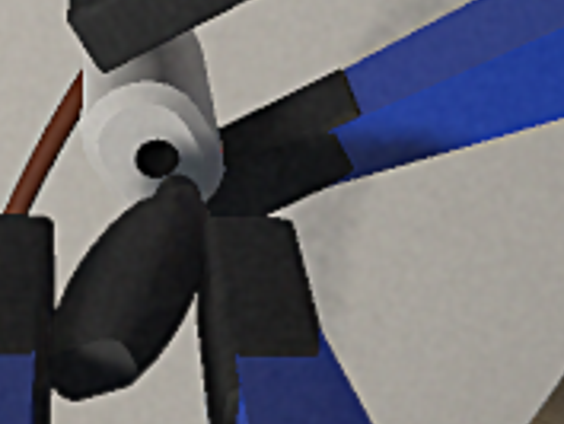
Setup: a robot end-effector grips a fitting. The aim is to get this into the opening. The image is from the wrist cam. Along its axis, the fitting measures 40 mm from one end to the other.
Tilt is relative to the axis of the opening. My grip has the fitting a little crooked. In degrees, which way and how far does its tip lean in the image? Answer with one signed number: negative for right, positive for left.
-14°
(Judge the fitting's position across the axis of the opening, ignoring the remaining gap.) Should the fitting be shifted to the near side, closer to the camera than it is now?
No
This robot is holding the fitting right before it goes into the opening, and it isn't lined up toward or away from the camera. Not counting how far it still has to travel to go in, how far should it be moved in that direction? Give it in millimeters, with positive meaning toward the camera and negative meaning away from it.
-1.0 mm
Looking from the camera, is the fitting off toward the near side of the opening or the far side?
Near side
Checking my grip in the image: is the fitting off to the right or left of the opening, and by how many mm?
Right, 2.4 mm
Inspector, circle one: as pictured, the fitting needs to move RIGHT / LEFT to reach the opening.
Left
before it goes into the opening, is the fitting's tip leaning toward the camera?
no
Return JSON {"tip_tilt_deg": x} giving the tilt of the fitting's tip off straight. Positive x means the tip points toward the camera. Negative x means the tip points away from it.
{"tip_tilt_deg": -9}
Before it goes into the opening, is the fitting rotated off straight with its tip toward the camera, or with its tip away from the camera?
It's rotated with its tip away from the camera.
